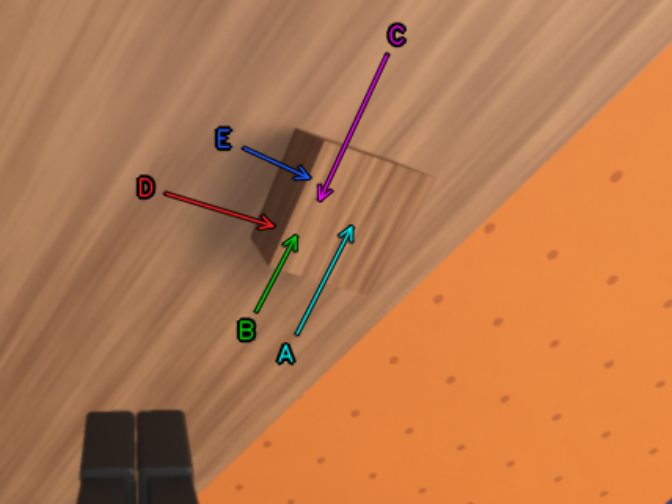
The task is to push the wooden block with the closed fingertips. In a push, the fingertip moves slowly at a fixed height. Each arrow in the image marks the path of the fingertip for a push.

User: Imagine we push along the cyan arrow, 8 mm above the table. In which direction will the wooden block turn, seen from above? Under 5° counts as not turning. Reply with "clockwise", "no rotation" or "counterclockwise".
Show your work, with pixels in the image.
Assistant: The push goes from [297, 334] to [351, 227].
In the image, it goes mostly up.
The center of mass is at [333, 211]. Projected to the push's height, it's at [325, 205].
The push's line passes right of the center of mass.
Pushing up, right of the center of mass, turns it counterclockwise.
Answer: counterclockwise
